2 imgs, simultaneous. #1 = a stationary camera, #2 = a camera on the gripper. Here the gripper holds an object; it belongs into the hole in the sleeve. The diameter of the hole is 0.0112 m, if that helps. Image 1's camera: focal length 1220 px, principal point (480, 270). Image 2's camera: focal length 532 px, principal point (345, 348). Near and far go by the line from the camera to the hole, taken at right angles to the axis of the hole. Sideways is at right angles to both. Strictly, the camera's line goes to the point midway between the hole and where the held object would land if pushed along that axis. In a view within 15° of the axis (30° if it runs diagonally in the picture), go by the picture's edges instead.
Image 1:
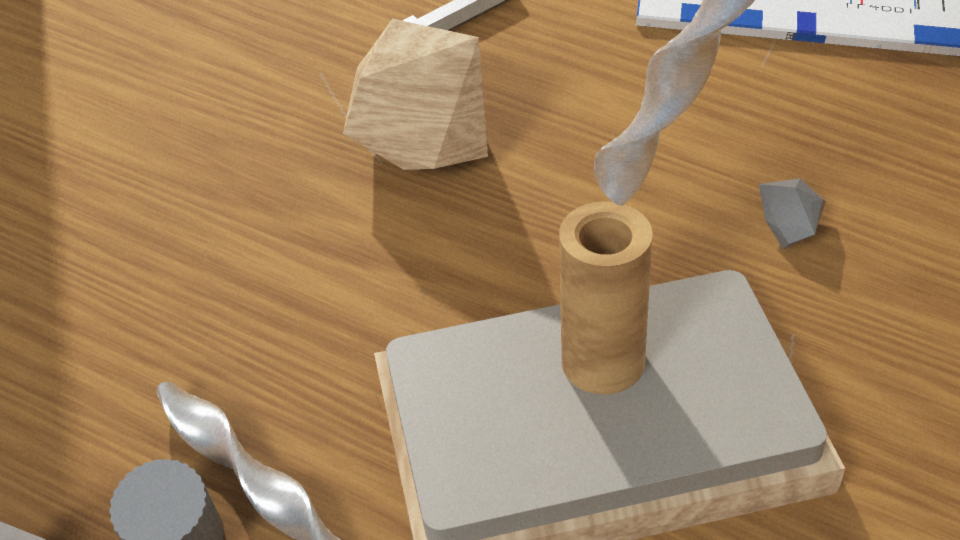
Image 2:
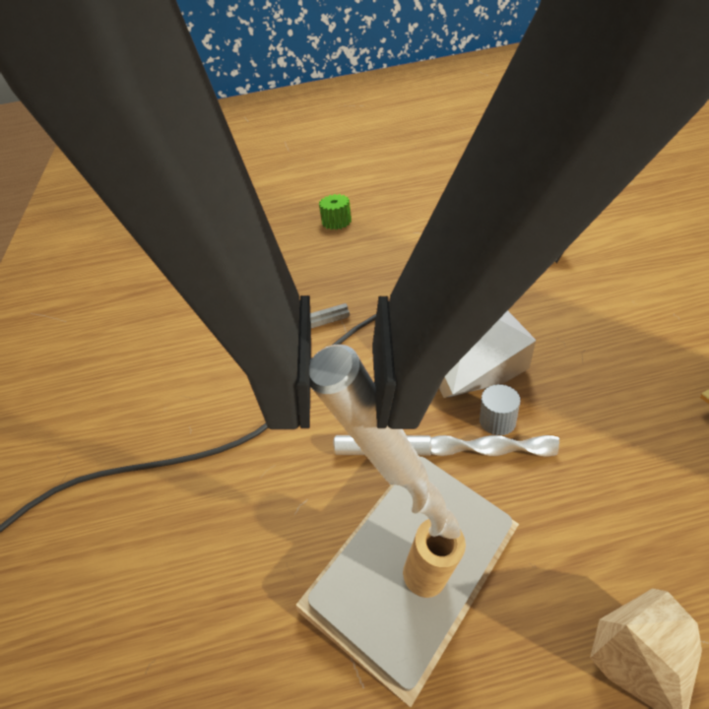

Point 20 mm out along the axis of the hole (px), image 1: (607, 160)
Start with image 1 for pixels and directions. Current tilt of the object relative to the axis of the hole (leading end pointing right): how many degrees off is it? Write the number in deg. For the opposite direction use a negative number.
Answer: -20.3
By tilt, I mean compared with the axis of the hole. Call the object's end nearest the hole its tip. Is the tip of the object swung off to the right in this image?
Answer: No.
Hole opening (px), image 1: (605, 232)
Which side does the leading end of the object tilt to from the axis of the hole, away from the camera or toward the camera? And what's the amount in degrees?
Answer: Away, 7.9°
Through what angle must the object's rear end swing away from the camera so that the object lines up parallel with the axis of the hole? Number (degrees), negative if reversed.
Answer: 7.9
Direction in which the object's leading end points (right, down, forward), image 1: [-0.28, 0.55, 0.79]
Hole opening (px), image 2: (440, 541)
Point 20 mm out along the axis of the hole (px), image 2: (449, 521)
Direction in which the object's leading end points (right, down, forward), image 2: [0.33, 0.53, 0.78]
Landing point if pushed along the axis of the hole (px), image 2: (439, 543)
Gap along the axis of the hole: 13.2 mm
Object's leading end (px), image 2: (445, 530)
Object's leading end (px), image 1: (609, 184)
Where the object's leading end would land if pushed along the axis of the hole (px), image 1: (608, 231)
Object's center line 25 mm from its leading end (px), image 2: (432, 511)
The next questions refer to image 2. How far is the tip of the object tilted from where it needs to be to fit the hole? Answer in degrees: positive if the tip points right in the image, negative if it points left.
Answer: +15.3°
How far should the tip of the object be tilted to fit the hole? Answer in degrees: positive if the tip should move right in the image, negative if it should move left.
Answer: -15.3°
